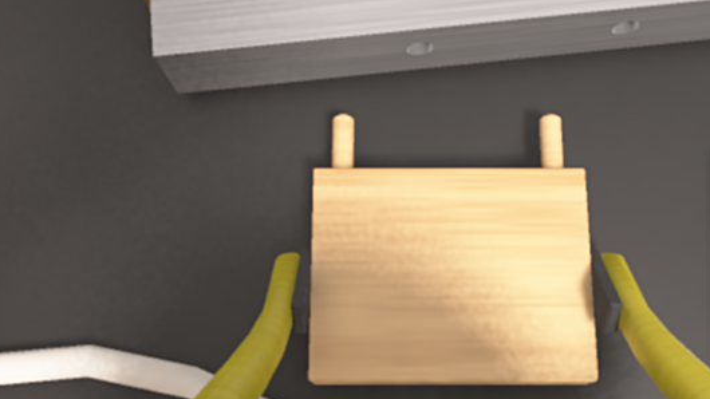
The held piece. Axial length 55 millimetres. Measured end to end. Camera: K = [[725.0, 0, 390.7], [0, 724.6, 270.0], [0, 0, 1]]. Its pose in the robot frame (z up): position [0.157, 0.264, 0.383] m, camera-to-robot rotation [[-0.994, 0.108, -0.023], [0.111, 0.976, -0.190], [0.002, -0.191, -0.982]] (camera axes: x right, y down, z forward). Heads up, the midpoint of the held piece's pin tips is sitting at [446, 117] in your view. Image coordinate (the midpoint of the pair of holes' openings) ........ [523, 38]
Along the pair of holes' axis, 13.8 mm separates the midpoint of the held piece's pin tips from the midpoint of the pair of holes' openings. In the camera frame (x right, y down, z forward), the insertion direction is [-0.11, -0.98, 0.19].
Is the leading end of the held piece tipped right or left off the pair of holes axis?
Right
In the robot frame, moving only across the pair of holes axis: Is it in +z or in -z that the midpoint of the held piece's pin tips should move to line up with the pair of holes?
+z
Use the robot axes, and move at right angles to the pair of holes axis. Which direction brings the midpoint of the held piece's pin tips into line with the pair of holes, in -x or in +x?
-x
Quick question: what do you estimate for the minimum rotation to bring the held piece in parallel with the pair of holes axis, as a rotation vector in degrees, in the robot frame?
[-2, 0, 6]
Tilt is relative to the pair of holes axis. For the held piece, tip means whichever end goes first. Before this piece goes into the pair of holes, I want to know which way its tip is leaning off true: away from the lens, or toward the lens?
Away from the lens
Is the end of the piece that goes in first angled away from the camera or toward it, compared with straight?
away
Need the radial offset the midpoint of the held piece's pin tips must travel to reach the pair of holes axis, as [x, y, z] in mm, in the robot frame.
[-17.4, 0.0, 4.3]
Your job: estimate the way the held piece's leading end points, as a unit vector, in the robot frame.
[-0.11, -0.99, -0.04]
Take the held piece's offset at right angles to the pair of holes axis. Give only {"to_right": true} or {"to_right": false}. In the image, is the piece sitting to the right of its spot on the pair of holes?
{"to_right": false}
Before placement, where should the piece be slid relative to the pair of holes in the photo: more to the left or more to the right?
It should be slid more to the right.
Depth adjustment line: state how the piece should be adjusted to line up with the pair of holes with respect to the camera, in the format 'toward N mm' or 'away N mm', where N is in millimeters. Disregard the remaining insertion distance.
toward 0.9 mm
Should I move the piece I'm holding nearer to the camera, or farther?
I should move it nearer.
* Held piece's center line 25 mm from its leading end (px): [448, 233]
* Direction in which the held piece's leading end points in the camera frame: [0.00, -0.97, 0.23]
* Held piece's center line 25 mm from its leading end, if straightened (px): [462, 233]
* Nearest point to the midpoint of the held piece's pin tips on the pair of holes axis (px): [533, 100]
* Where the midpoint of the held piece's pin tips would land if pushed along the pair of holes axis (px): [438, 56]
